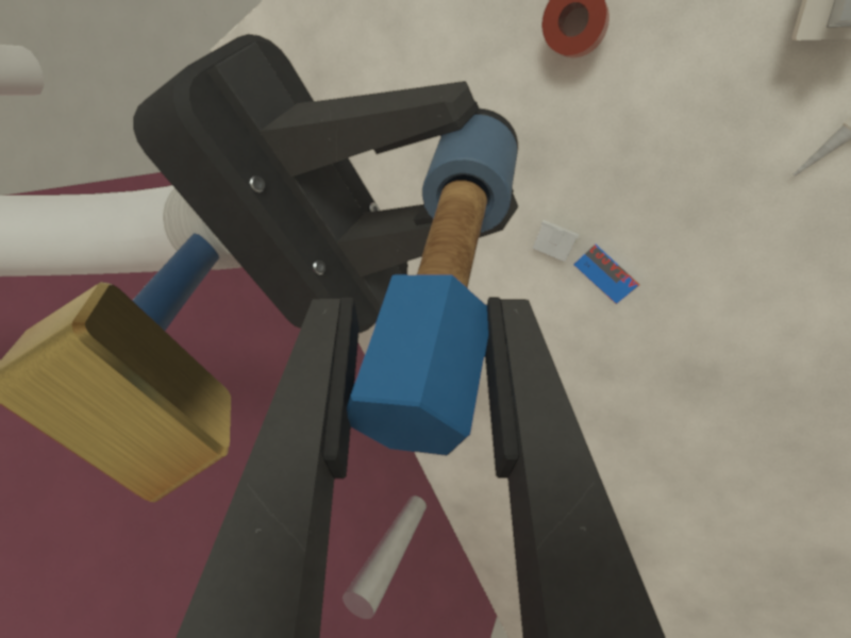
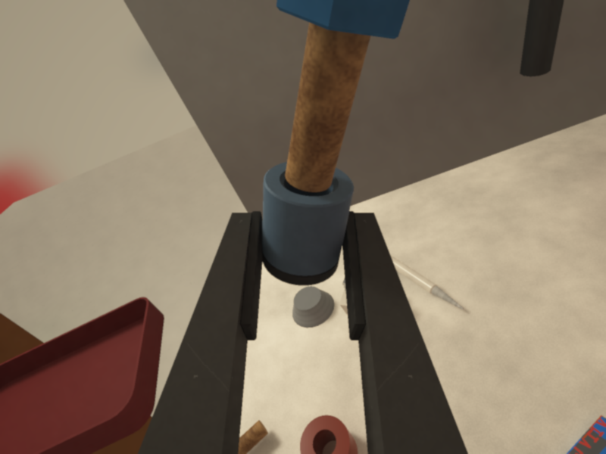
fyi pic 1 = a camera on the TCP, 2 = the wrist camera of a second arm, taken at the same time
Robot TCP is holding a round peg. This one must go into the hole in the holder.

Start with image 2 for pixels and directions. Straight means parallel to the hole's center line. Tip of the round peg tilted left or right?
Left
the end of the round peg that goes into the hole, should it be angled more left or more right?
right
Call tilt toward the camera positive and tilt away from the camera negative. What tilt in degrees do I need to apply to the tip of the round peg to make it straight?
+3.2°
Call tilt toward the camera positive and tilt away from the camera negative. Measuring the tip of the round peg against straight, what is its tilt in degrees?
-3.2°
